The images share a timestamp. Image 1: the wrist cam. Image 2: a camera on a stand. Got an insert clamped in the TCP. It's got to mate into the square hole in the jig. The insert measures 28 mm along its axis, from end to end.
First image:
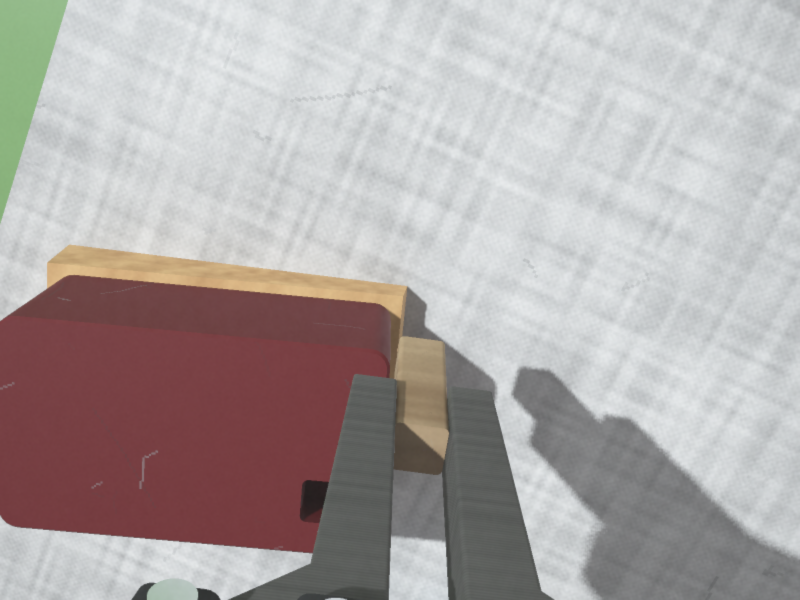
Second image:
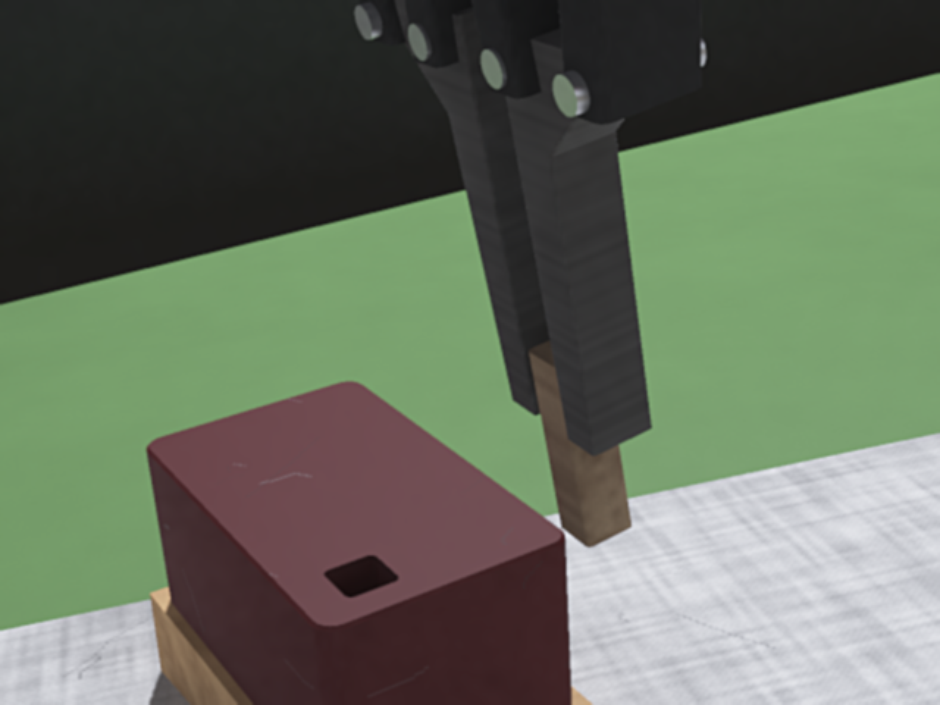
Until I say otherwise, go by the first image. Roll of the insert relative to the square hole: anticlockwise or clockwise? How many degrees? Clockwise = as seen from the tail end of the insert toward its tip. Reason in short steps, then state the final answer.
Across its tip, its midline runs from (397, 356) to (442, 362)
Matched to the square hole, that would run from (396, 356) to (442, 361)
So it's rolled about 2° clockwise
Final answer: Clockwise, 2°

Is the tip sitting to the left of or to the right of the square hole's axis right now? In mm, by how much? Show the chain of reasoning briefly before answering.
Tip at (419, 359), square hole at (324, 502)
Gap along the axis ≈ 3.8 mm
Pushed straight in, it lands at (418, 351)
Its miss has a component of 84.9 px to the right
Scale that way ≈ 5.75 px/mm
Offset = 84.9 / 5.75 = 14.8 mm
Final answer: Right, 14.8 mm

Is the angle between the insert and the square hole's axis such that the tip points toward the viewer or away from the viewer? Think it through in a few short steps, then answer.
Tip at (419, 359)
20 mm back along its center line: (418, 420)
If it were straight, that would be at (423, 404)
The difference has a component of 16.5 px away from the viewer
At about 6.43 px/mm, that's 16.5 / 6.43 = 2.6 mm
Its tail end leans asin(2.6 / 20) = 7° that way, so its tip points toward the viewer
Final answer: Toward

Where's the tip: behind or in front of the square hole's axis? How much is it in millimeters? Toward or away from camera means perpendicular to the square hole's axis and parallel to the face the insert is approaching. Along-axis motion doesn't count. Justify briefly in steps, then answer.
The first image: tip at (419, 359), square hole at (324, 502)
The second image: tip at (596, 526), square hole at (361, 575)
Let g be the gap along the axis, d the offset away from the first image's camera, and s the offset to the right in the first image
s ≈ 14.8 mm
In the first image it looks -25.2 mm out along the axis: 0.47 g + 0.88 d - 0.08 s = -25.2
In the second image it looks 3.1 mm out along the axis: 0.85 g - 0.24 d - 0.48 s = 3.1
Solving: g = 3.7 mm, d = -29.3 mm
Final answer: In front, 29.3 mm

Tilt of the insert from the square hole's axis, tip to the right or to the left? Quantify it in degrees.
Right, 1°

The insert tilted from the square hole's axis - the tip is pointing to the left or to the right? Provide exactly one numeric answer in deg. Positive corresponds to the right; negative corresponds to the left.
1
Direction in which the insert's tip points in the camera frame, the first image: [0.04, -0.38, 0.92]
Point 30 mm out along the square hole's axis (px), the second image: (340, 378)
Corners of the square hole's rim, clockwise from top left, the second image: (320, 572), (373, 553), (402, 579), (348, 599)
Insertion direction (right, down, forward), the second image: [0.06, 0.91, 0.40]
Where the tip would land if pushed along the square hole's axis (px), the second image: (597, 549)

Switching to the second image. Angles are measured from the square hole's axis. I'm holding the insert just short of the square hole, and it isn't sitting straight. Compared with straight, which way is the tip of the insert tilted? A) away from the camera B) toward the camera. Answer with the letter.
A

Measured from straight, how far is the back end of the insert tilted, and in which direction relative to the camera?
3°, toward the camera
